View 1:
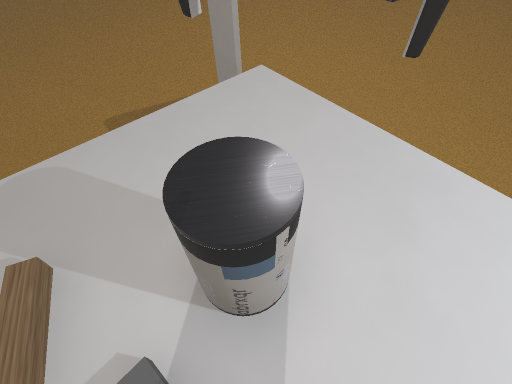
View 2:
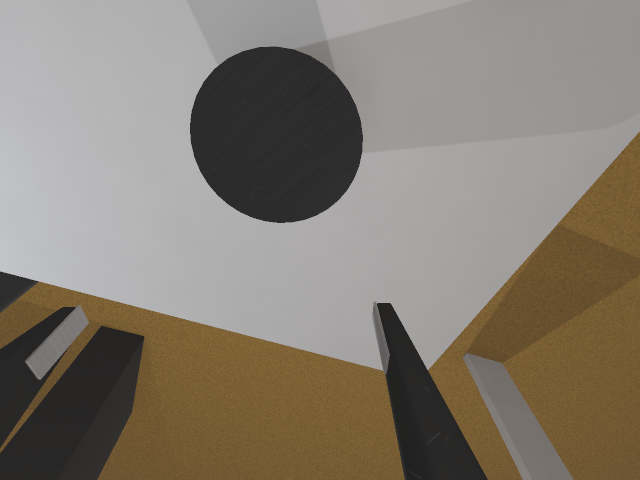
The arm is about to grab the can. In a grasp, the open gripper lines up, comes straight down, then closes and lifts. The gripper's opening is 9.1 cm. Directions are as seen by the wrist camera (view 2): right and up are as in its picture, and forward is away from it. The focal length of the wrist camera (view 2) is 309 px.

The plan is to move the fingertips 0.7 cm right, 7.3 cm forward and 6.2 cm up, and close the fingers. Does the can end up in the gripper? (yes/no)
yes
